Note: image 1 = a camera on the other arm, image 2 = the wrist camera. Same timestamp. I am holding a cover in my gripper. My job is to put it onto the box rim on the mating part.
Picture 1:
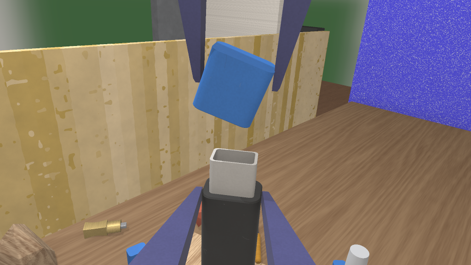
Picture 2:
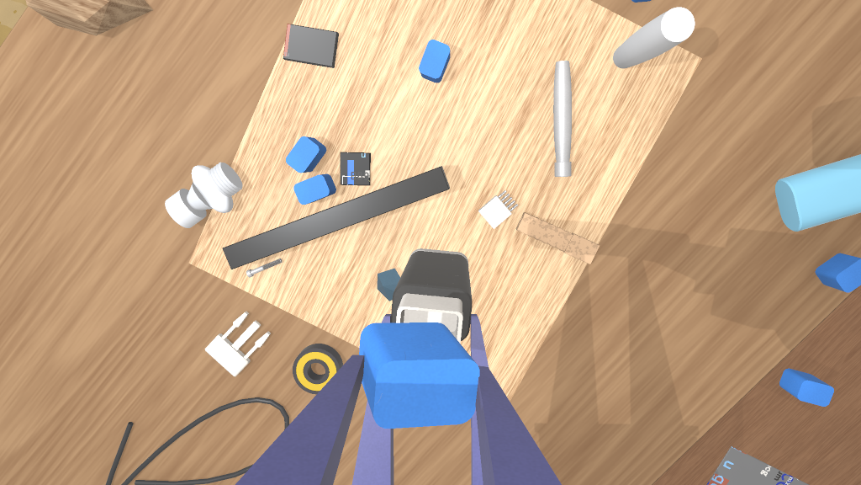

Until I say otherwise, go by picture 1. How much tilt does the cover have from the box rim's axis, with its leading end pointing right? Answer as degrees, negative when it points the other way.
-18
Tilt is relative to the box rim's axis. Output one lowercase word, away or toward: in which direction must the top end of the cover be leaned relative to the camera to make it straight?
away
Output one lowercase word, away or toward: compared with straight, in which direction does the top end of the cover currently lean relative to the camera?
toward
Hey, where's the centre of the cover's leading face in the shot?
[223, 110]
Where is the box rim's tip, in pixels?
[234, 156]
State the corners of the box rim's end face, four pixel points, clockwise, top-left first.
[214, 147], [258, 152], [256, 165], [208, 160]
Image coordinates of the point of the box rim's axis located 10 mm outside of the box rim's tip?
[235, 135]
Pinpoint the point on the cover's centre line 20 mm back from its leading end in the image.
[240, 67]
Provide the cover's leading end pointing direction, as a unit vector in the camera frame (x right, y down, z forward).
[-0.36, 0.82, 0.45]
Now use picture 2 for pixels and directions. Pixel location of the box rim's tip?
[428, 328]
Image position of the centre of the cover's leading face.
[404, 351]
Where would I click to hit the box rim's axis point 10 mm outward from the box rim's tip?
[426, 338]
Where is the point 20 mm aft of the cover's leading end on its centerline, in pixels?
[422, 384]
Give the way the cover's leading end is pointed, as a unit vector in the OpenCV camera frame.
[-0.27, -0.22, 0.94]
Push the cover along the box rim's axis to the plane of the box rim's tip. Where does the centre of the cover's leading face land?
[410, 328]
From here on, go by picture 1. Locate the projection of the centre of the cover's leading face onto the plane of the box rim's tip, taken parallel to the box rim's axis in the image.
[221, 155]
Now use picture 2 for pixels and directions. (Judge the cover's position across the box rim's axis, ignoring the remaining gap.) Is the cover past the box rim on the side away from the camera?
Yes
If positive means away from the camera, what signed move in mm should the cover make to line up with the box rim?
-1 mm
